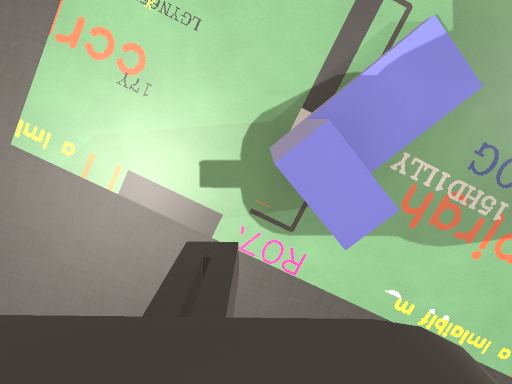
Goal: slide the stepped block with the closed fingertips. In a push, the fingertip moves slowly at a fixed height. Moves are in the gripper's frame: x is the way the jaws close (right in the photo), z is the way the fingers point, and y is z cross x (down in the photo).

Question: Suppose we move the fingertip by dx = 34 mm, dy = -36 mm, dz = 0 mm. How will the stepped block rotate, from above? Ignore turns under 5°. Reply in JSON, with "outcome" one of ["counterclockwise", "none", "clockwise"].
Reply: {"outcome": "clockwise"}

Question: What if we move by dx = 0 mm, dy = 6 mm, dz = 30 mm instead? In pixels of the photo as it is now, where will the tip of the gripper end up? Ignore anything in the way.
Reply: (221, 246)

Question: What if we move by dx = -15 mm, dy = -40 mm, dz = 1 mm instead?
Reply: (170, 155)
